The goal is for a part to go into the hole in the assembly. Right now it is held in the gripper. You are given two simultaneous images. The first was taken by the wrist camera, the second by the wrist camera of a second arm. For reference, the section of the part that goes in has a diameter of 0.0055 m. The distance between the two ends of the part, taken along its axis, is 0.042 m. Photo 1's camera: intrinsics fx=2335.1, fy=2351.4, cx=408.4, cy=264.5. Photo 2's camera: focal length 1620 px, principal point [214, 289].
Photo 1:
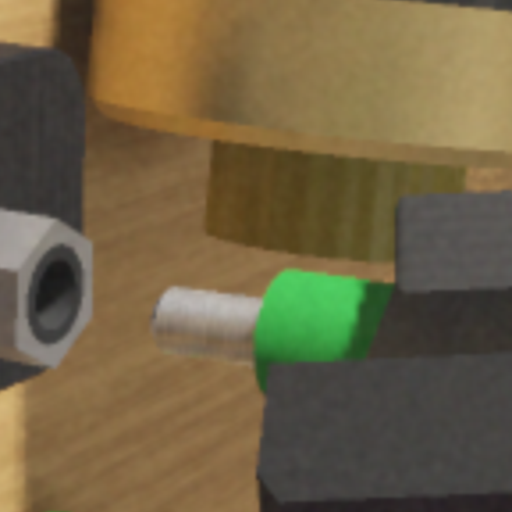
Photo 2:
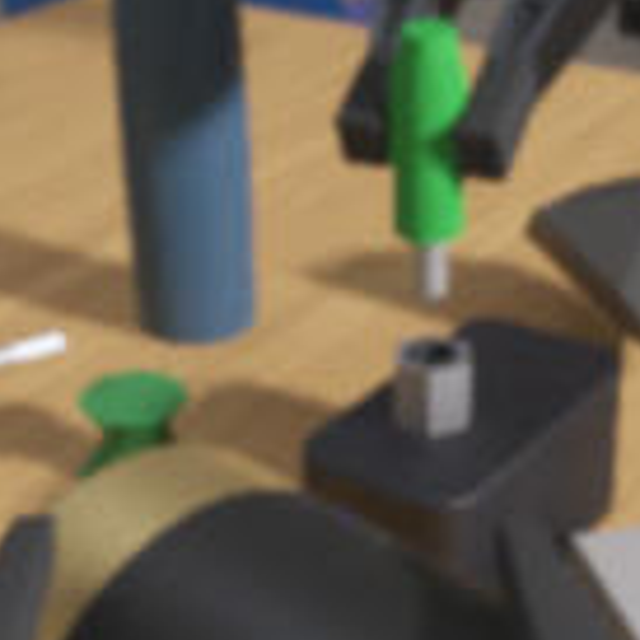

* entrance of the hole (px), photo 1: [55, 294]
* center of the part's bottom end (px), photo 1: [162, 319]
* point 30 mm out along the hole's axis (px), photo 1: [377, 353]
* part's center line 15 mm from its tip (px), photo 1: [328, 342]
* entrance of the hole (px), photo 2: [432, 353]
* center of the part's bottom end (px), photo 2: [427, 293]
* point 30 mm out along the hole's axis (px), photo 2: [432, 171]
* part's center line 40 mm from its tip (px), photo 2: [428, 42]
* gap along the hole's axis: 10 mm
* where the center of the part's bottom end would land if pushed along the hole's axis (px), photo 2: [428, 352]
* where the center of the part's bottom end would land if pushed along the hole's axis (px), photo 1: [57, 300]
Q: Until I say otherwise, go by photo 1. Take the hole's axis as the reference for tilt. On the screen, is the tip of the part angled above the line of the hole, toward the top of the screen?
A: No
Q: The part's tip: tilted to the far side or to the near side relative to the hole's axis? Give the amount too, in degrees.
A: near side, 2°
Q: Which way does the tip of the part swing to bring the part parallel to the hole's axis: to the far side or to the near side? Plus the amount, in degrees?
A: far side, 2°
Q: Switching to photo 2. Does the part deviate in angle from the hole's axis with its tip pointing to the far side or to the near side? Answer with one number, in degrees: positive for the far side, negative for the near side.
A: 3
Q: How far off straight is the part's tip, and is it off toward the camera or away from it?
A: 3°, away from the camera
